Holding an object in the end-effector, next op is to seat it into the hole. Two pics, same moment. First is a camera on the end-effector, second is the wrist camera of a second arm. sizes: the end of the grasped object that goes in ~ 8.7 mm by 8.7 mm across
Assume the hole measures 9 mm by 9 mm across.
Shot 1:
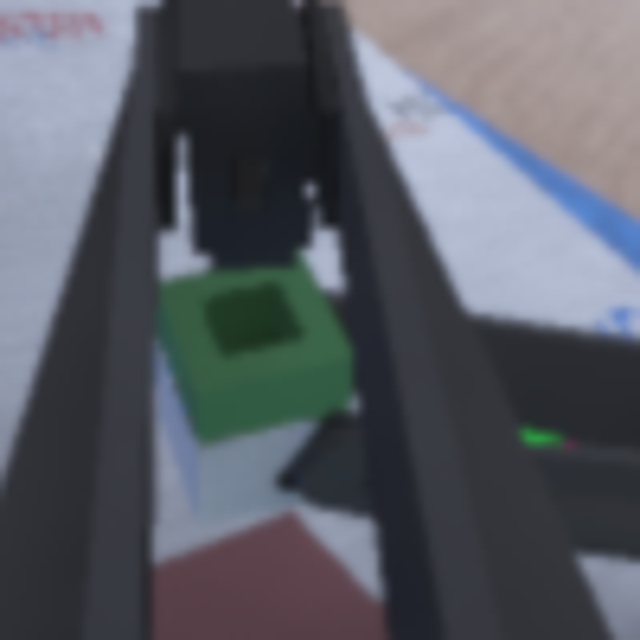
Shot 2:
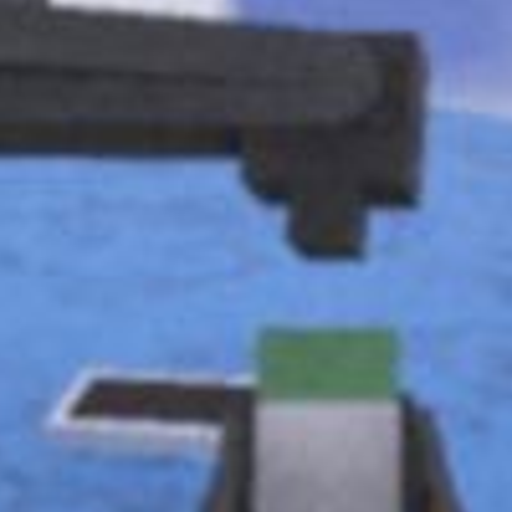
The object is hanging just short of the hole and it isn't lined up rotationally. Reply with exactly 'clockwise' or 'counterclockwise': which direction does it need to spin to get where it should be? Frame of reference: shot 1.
counterclockwise

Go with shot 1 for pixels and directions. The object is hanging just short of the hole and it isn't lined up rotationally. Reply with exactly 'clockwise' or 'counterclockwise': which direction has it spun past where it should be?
clockwise

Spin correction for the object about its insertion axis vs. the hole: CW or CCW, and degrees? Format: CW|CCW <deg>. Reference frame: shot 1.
CCW 15

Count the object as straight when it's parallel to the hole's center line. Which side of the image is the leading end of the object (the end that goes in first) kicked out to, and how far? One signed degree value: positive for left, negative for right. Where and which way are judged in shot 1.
-3°

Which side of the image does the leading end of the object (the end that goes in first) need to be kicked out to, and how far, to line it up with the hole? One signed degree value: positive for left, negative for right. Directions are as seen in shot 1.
3°

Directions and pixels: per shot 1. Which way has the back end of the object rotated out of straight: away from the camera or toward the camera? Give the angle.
Away from the camera, 5°

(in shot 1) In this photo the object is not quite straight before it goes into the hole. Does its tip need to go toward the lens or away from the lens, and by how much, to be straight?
Away from the lens, 5°

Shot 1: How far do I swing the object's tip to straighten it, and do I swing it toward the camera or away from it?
5°, away from the camera
